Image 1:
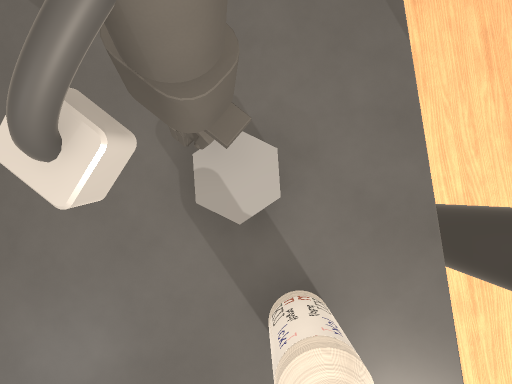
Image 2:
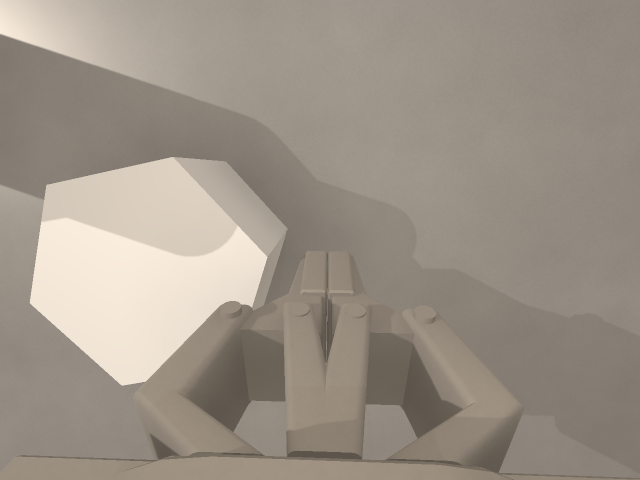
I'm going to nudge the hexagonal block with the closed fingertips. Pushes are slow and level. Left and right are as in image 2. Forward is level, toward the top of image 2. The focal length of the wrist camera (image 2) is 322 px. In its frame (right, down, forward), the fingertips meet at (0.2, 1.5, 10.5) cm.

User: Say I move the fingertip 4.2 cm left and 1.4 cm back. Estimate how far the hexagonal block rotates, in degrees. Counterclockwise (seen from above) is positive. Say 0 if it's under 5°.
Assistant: -22

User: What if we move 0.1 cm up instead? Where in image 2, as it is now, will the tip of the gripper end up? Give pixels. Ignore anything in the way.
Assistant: (327, 286)

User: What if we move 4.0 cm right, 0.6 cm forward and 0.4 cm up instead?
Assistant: (458, 273)

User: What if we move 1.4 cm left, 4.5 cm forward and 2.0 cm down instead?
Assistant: (290, 144)
